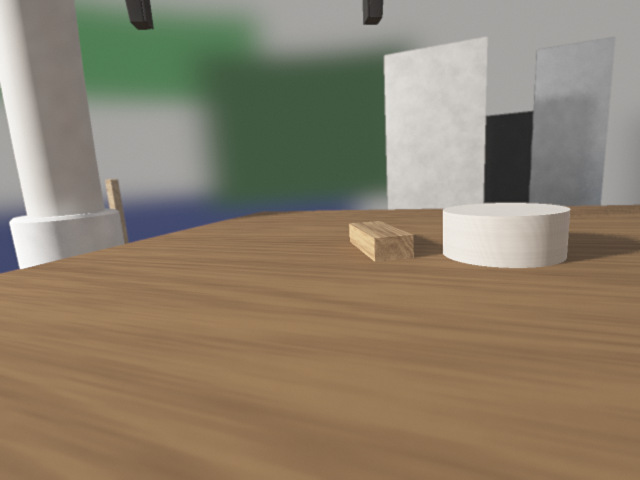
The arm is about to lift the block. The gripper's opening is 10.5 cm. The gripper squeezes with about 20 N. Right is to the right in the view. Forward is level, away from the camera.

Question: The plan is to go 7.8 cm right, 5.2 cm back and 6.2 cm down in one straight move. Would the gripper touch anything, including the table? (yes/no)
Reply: no
